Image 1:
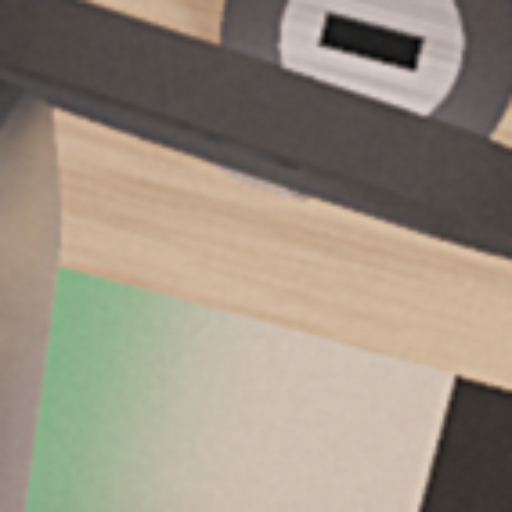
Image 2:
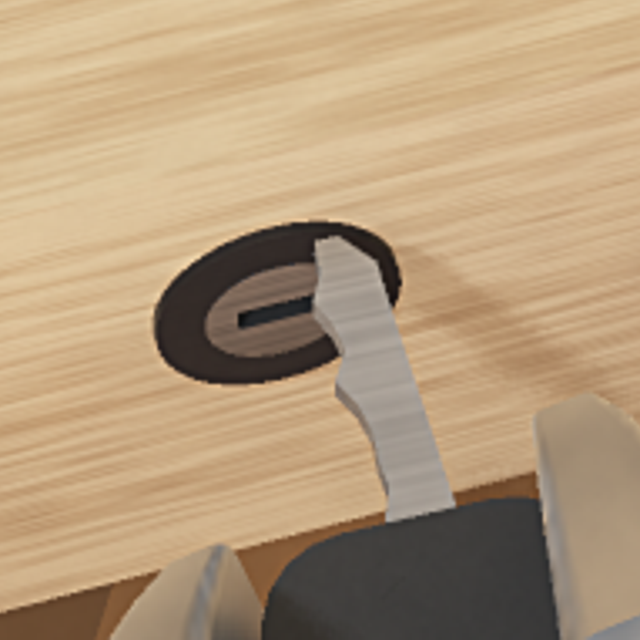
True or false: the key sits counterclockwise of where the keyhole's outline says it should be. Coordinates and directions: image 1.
False.

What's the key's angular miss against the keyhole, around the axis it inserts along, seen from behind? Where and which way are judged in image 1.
3 degrees clockwise

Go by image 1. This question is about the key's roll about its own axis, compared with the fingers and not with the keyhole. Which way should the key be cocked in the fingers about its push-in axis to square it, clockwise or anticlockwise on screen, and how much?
anticlockwise, 19°

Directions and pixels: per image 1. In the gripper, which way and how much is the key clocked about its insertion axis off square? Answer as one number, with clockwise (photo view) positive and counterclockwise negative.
19°

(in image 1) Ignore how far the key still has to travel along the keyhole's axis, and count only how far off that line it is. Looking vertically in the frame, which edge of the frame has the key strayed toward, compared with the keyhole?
The bottom edge

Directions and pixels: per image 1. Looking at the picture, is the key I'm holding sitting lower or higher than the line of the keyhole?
lower

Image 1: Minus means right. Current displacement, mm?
7 mm

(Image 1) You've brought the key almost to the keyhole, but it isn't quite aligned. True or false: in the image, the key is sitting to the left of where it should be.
True
